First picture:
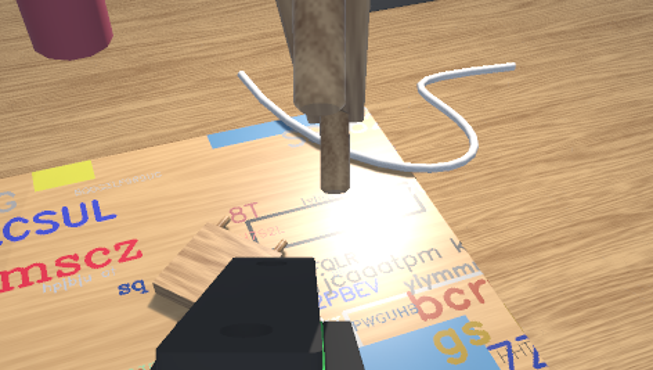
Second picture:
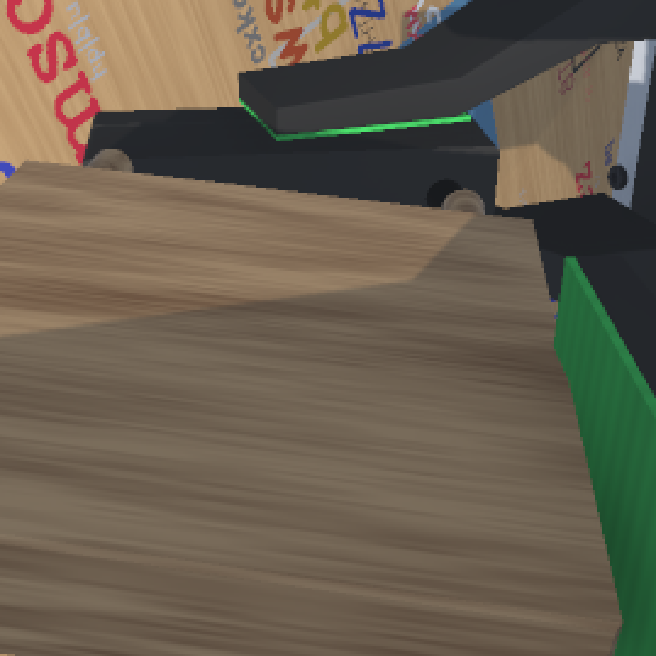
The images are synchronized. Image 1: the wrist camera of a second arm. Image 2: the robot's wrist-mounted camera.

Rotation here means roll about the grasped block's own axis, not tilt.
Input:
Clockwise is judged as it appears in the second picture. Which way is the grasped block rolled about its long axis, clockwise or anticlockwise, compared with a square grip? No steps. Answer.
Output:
clockwise
